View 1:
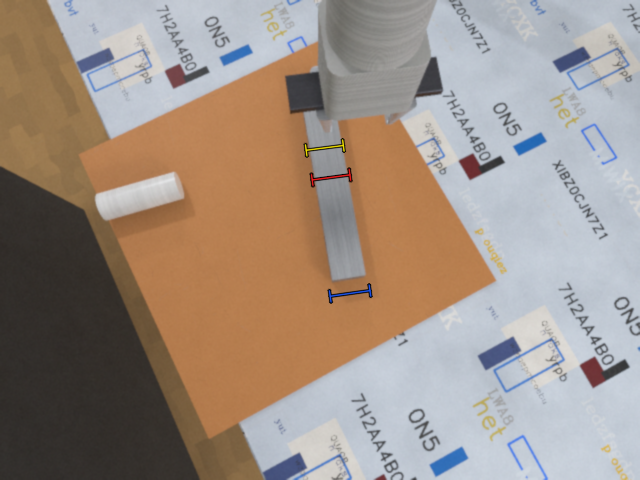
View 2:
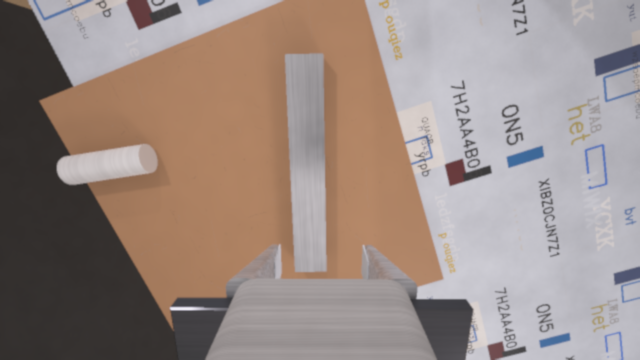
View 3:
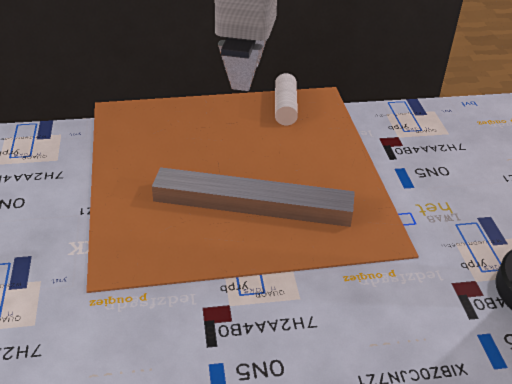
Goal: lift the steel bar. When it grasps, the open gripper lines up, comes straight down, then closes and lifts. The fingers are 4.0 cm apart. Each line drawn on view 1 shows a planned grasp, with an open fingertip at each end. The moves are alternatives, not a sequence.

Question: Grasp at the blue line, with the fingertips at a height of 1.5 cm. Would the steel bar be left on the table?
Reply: Yes

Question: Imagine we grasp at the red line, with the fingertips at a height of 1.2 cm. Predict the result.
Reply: It's held firmly, and lifts cleanly.
